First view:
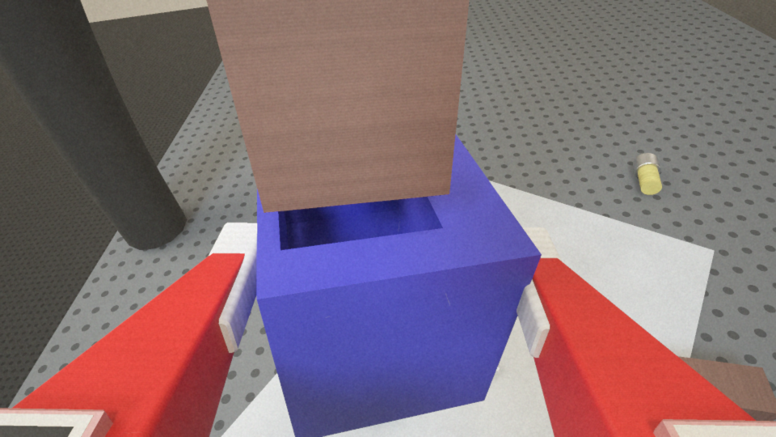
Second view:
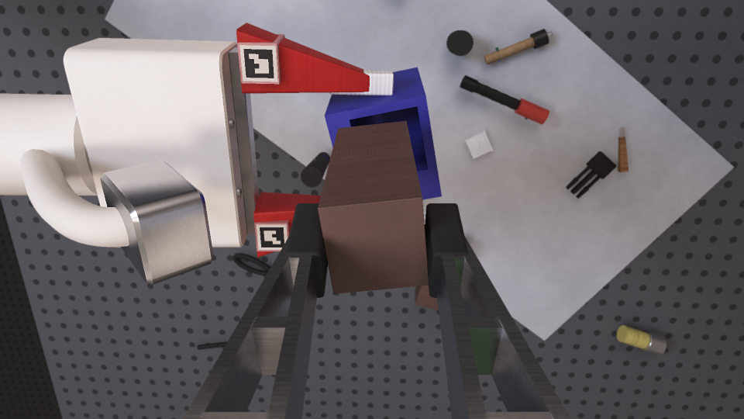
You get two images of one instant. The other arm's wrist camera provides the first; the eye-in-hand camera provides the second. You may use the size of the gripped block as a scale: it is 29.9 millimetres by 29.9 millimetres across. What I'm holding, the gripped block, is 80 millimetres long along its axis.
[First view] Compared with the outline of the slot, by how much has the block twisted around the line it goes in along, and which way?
Clockwise, 5°.

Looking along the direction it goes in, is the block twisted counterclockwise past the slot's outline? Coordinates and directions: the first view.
No.

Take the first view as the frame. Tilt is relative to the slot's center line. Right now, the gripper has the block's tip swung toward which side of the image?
Right

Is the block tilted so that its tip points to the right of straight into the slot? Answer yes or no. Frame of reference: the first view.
yes

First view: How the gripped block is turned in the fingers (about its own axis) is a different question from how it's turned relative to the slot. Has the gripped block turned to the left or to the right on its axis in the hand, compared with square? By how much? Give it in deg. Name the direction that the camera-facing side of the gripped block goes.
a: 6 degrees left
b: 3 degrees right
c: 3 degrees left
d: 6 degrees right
d

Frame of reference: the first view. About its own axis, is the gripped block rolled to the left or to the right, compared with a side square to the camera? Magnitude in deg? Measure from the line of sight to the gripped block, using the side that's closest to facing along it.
Right, 2 degrees

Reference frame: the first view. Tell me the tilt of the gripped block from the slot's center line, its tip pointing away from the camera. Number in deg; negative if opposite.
-1

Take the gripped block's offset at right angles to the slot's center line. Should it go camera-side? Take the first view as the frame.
No.

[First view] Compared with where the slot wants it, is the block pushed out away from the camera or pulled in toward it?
Pulled in
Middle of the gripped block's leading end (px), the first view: [351, 155]
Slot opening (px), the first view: [351, 190]
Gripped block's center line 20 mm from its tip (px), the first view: [342, 44]
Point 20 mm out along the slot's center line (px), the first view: [348, 104]
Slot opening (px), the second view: [389, 145]
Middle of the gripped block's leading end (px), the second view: [375, 156]
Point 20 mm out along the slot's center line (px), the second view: [390, 161]
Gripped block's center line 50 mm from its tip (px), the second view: [375, 204]
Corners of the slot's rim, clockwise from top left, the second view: [349, 119], [417, 106], [428, 169], [363, 181]
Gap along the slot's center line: 12.8 mm
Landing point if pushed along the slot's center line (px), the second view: [376, 146]
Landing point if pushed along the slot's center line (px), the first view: [353, 208]
